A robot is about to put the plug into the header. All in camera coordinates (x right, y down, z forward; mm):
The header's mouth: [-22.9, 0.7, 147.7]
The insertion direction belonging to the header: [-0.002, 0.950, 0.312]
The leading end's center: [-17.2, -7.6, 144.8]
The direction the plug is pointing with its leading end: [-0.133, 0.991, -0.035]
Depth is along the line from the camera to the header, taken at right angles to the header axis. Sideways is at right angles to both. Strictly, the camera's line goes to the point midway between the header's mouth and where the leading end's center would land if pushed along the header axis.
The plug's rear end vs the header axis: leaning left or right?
Right
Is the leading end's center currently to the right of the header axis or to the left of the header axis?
Right
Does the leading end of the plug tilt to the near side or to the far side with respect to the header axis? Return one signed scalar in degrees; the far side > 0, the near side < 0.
-19
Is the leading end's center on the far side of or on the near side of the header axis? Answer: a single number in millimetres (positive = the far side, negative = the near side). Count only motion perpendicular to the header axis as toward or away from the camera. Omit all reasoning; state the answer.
-1.0
